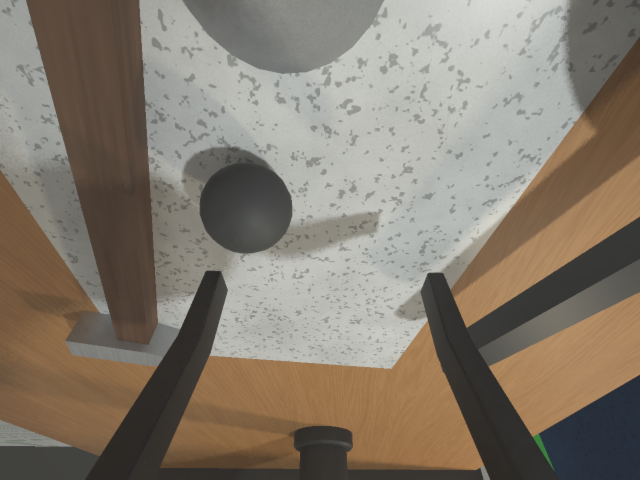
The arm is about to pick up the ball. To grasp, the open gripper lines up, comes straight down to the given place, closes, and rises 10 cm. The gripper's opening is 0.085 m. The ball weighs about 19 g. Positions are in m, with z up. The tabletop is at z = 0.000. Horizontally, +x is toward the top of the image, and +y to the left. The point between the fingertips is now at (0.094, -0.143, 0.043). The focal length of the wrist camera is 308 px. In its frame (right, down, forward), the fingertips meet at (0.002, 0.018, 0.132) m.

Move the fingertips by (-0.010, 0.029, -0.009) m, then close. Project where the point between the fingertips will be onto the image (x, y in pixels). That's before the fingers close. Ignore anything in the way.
(262, 278)

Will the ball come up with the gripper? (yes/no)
no

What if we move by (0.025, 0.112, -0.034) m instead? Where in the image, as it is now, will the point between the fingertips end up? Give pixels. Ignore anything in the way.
(76, 184)

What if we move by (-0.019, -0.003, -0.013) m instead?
(329, 285)

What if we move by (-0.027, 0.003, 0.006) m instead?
(316, 326)

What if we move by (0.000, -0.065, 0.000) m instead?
(477, 284)

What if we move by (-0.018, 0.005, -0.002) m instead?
(312, 301)

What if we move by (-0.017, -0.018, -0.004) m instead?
(360, 298)
